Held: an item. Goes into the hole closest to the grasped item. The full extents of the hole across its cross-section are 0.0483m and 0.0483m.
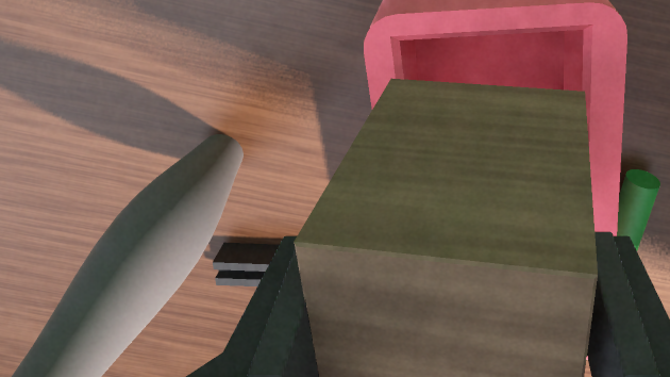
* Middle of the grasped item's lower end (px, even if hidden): [484, 164]
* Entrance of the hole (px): [495, 120]
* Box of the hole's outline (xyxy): [398, 32, 584, 196]
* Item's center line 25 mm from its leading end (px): [471, 229]
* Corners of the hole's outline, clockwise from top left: [398, 43], [584, 32], [581, 188], [416, 196]
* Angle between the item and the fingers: 9 degrees
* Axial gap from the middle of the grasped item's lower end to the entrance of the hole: 13.6 mm
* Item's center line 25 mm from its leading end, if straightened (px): [488, 226]
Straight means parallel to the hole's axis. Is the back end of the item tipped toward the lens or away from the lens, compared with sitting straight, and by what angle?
Away from the lens, 2°
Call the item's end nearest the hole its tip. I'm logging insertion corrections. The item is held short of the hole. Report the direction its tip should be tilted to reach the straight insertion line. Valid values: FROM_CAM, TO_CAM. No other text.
FROM_CAM
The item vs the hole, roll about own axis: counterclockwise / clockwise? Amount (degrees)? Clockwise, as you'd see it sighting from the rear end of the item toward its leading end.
4 degrees clockwise
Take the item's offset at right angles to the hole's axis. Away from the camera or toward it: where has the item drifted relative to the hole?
Away from it
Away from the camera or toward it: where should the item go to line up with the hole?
Toward it
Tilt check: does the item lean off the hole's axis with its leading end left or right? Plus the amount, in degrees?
9 degrees right
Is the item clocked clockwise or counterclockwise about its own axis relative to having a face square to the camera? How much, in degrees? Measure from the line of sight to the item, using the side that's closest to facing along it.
9 degrees counterclockwise
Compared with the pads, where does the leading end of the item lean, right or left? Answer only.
Right
